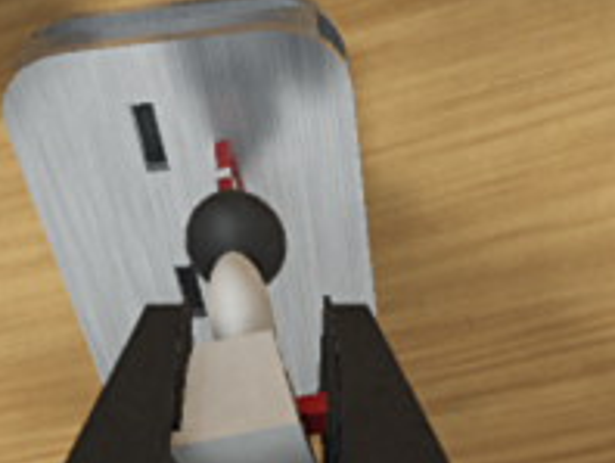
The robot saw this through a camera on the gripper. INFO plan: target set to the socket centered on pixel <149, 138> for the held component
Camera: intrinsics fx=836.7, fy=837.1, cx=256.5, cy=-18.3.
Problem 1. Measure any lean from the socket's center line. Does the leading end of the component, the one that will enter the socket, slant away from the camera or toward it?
toward
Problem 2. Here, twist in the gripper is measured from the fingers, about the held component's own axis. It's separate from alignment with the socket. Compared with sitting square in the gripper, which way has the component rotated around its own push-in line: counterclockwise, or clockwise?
It has rotated counterclockwise, by 12 degrees.
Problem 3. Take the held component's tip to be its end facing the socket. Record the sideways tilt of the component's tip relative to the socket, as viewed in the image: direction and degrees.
Left, 6°
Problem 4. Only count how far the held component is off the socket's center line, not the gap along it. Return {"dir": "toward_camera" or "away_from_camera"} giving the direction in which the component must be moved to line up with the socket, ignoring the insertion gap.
{"dir": "toward_camera"}
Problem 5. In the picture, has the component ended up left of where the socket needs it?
No
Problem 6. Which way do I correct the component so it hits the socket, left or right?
left
